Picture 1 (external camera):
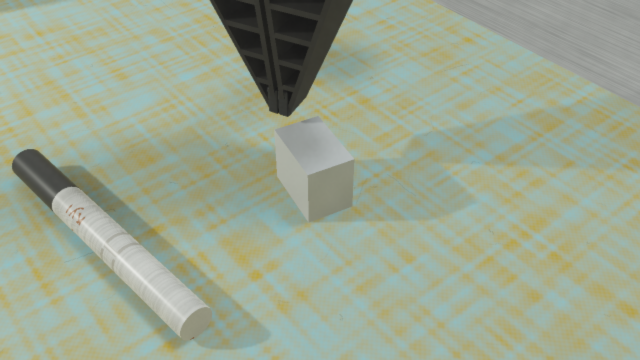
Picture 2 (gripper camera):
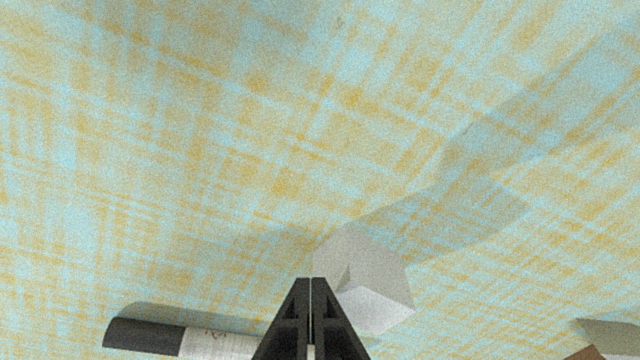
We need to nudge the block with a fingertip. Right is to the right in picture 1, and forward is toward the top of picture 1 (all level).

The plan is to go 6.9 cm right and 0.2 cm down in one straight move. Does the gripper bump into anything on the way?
No.
